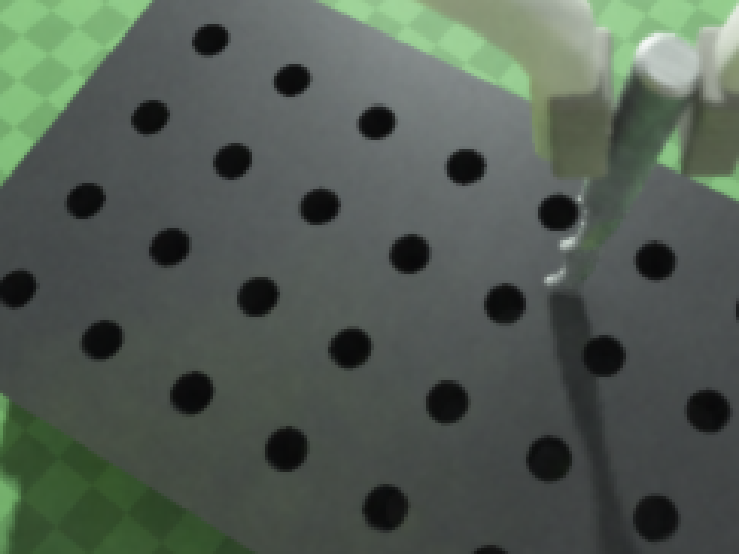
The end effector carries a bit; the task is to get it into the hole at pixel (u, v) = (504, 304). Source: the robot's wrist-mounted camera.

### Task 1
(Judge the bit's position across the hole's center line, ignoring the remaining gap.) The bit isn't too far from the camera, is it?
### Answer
Yes, it is.

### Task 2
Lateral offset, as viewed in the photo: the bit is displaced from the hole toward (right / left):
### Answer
Right

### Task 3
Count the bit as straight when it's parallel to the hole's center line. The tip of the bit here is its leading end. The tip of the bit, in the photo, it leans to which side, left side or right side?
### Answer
left

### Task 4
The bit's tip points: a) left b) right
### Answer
a

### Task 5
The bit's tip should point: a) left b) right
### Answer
b
